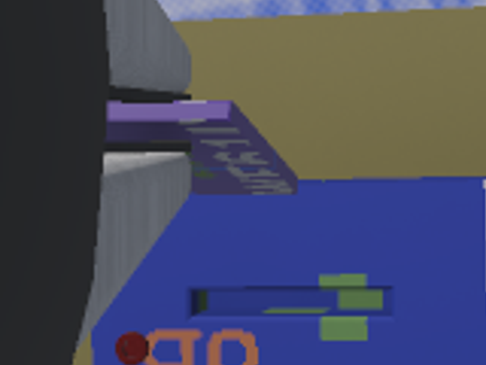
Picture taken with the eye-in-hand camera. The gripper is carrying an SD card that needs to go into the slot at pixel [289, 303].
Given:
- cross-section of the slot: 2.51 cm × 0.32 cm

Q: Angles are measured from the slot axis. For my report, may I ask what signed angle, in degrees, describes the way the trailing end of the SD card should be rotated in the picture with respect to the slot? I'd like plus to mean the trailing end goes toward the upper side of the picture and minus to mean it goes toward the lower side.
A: -15°

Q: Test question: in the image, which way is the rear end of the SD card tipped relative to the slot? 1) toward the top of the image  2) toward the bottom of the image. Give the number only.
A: 1

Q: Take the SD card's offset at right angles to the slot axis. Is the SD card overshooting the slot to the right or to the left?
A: left

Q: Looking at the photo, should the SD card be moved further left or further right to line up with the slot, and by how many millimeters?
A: Further right, 8.5 mm

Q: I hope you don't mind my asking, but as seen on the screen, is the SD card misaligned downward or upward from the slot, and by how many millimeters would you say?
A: Upward, 14.8 mm

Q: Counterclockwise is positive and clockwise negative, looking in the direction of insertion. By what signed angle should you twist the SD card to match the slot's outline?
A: +2°

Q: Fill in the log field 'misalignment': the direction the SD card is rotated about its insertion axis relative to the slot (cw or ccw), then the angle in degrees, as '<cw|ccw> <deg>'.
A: cw 2
